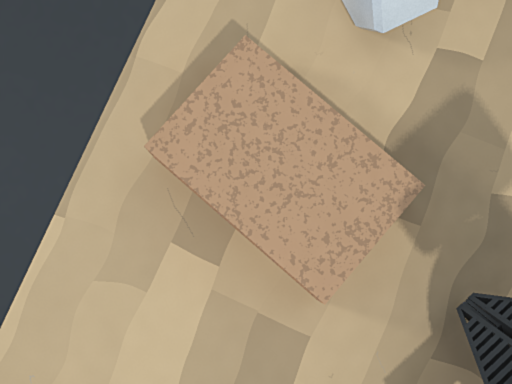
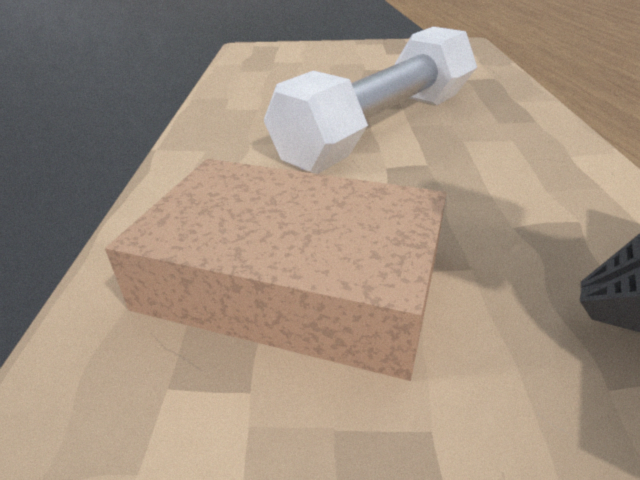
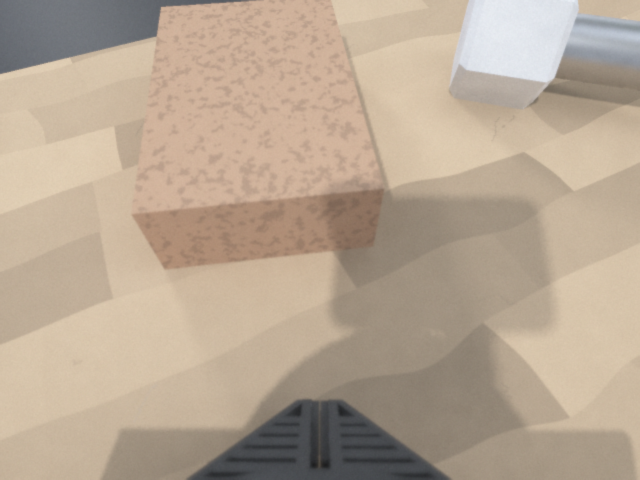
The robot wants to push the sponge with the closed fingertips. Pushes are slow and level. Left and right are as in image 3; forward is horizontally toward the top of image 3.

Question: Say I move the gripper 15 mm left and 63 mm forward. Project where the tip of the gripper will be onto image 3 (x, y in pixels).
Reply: (273, 213)

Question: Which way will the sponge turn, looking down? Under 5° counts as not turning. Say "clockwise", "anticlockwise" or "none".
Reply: none

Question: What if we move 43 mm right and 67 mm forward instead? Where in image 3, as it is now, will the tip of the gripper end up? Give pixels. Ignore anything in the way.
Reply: (447, 203)

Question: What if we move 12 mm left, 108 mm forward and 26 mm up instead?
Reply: (285, 61)

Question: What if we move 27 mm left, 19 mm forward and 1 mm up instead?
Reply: (221, 338)
